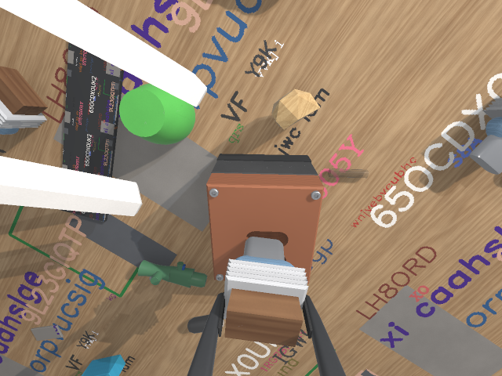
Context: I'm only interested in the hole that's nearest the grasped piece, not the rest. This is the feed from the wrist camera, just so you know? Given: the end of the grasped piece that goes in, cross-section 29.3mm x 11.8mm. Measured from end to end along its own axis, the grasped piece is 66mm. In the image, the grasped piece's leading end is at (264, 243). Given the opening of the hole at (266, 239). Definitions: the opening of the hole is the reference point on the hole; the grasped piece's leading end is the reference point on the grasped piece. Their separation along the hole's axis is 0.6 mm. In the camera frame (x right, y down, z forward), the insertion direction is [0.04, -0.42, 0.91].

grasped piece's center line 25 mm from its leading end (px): (263, 268)
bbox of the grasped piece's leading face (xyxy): [246, 236, 282, 250]
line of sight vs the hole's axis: 39°
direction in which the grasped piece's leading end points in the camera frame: [0.07, -0.43, 0.90]
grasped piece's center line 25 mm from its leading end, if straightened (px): (264, 268)
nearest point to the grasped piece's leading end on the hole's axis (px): (266, 240)
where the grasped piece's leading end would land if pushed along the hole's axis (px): (264, 243)

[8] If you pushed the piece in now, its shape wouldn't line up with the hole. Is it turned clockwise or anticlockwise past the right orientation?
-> It's turned clockwise past it.

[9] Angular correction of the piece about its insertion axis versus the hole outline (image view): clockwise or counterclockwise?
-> counterclockwise

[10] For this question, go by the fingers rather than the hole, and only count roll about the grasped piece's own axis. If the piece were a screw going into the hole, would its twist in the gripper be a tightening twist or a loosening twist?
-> It would be a tightening twist of 5 degrees.

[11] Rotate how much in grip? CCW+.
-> +5°

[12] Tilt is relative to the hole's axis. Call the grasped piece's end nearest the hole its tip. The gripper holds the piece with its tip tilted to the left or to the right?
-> The tip is tilted to the right.

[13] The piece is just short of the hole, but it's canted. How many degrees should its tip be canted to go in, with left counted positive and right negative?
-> +2°

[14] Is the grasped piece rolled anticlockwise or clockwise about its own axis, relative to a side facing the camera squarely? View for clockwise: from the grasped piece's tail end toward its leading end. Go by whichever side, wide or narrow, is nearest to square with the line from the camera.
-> clockwise

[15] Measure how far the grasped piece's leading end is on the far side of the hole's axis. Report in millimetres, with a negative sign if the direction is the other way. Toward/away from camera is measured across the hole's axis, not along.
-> 3.6

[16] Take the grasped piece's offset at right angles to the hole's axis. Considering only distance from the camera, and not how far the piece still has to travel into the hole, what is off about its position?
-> It is too far from the camera
